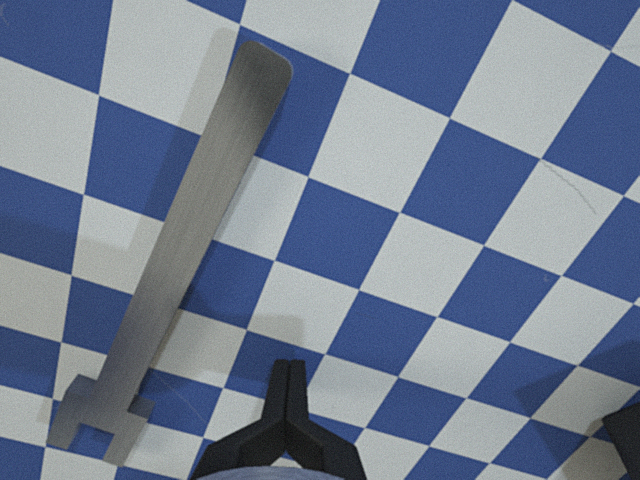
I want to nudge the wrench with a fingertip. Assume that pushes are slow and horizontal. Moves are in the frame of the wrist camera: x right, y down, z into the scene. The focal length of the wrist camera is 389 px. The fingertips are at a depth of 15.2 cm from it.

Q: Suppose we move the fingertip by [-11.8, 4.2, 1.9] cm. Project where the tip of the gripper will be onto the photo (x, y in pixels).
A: [24, 457]

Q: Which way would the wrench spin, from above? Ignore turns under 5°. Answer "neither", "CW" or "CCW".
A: CW
